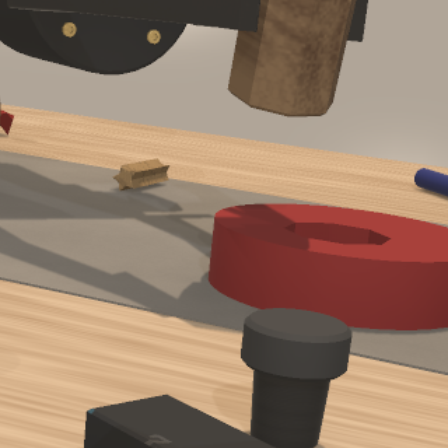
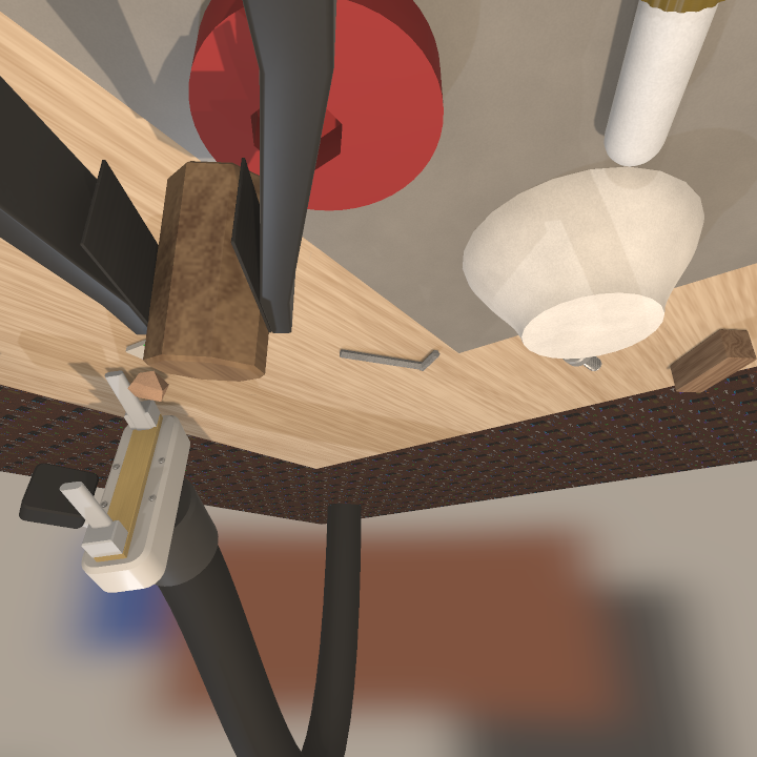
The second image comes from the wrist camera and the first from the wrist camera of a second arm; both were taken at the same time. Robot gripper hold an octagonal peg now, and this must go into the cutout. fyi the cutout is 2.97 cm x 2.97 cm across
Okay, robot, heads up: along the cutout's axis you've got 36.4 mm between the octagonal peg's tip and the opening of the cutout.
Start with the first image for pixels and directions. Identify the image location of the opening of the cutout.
(337, 233)
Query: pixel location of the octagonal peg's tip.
(280, 99)
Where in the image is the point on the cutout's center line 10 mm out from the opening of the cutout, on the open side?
(341, 199)
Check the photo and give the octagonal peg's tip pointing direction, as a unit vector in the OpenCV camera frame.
[-0.17, 0.86, 0.49]
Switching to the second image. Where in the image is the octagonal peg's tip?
(226, 188)
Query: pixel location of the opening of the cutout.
(297, 135)
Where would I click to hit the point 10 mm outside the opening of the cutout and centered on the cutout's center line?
(295, 157)
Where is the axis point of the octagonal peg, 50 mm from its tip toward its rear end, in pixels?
(207, 359)
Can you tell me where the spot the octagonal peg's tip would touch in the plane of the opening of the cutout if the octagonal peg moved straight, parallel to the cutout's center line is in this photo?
(239, 98)
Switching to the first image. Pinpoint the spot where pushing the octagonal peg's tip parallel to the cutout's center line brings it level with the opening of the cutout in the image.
(265, 223)
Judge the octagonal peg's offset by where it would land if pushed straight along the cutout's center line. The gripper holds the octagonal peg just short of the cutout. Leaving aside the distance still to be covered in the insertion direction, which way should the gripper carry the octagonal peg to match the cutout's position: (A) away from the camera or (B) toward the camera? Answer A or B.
B
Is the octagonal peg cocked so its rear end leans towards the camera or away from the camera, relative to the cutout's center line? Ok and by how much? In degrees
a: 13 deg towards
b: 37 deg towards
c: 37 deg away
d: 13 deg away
a
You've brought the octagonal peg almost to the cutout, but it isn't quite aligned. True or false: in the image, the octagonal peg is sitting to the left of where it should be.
True
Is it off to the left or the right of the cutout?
left
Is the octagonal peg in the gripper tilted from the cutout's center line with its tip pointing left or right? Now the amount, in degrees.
left, 5 deg
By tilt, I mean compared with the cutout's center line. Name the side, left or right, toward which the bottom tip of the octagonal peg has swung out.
left
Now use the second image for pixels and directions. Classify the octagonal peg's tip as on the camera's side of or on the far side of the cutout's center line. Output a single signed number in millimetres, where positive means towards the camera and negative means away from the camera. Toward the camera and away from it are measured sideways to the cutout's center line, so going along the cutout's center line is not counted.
9.4
